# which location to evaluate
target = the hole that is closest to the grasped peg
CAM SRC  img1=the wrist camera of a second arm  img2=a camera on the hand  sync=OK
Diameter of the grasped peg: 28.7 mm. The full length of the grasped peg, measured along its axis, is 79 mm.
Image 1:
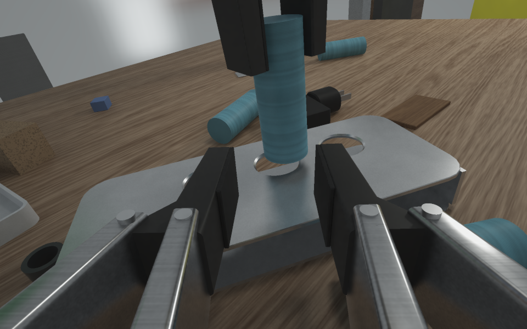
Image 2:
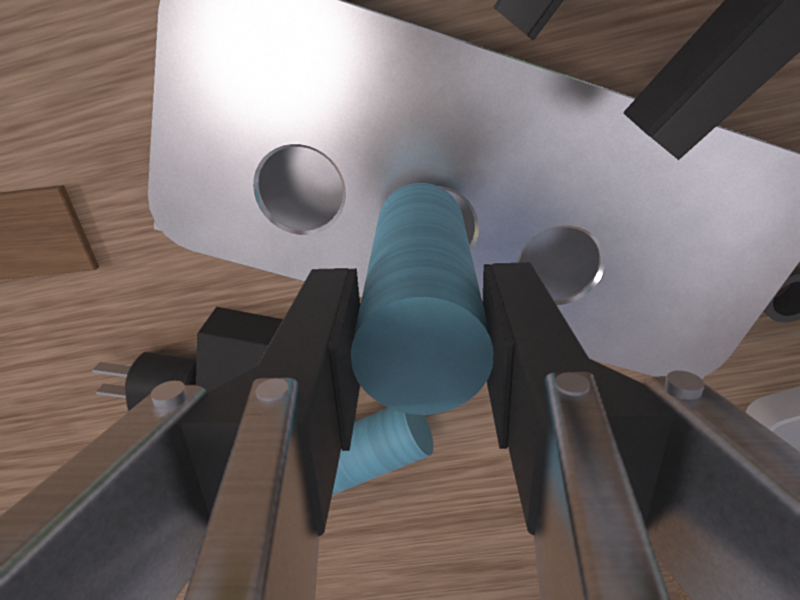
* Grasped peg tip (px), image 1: [285, 151]
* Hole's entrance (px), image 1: [276, 161]
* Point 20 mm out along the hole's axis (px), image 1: [273, 135]
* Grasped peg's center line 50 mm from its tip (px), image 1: [279, 75]
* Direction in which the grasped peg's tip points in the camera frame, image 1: [0.12, 0.83, 0.55]
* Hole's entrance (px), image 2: [433, 230]
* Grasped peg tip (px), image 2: [420, 224]
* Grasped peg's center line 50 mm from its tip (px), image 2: [421, 293]
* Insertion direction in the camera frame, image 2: [0.03, -0.47, 0.88]
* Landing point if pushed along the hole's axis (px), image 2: [420, 217]
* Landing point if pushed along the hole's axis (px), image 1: [286, 161]
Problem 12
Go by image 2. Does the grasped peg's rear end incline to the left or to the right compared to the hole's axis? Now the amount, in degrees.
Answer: 0°
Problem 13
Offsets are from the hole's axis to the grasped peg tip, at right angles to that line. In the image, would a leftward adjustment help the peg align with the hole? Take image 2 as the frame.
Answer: No
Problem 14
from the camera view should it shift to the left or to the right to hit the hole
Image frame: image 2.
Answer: to the right
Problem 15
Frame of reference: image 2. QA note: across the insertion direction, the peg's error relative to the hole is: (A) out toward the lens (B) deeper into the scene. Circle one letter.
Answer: A
